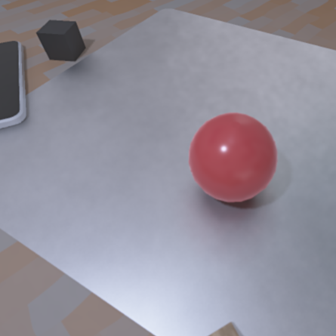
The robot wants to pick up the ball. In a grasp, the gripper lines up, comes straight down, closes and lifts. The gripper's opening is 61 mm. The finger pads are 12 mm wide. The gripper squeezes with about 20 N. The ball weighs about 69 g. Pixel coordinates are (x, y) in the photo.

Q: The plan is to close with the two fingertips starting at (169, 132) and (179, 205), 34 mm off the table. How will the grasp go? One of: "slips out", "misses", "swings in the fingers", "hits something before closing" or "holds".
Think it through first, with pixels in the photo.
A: Way in: clear.
Between the pads: nothing. They close 4 mm to the side of it.
Answer: misses
